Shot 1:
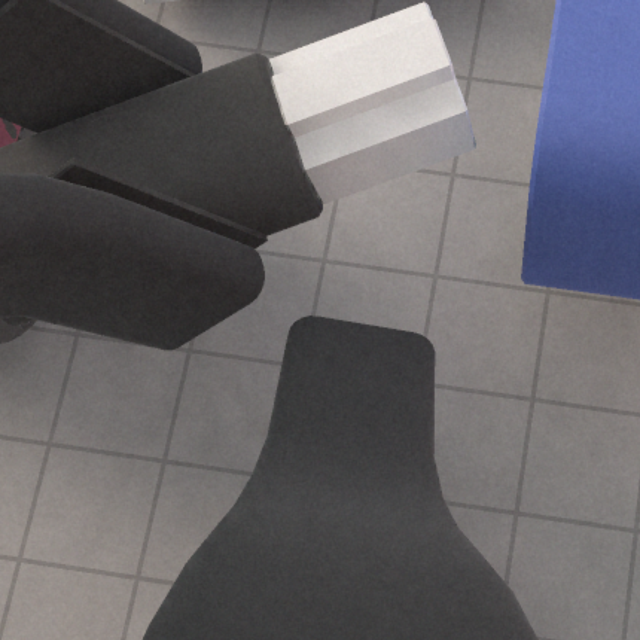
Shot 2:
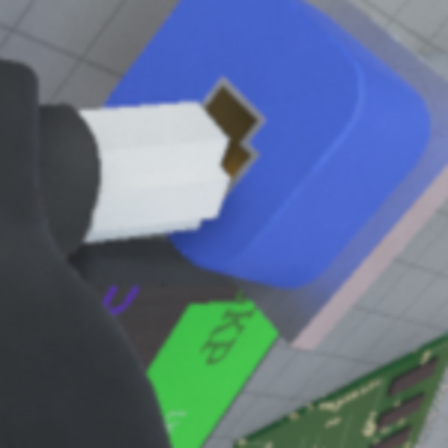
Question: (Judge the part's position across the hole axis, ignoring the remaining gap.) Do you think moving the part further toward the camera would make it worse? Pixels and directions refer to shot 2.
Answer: Yes
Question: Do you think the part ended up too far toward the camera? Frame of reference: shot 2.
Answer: Yes
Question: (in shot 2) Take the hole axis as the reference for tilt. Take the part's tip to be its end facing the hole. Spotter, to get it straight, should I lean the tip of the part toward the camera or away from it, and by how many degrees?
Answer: Away from the camera, 17°
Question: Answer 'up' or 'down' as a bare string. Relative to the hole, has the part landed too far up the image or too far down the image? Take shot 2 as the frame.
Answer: down
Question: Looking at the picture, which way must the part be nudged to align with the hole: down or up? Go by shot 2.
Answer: Up
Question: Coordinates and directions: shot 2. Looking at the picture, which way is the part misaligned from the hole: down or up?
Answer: Down
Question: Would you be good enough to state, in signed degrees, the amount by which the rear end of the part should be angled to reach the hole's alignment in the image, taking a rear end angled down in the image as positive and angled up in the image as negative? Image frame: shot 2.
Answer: -22°
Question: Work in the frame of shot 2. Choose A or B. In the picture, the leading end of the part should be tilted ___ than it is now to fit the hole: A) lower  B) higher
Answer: A
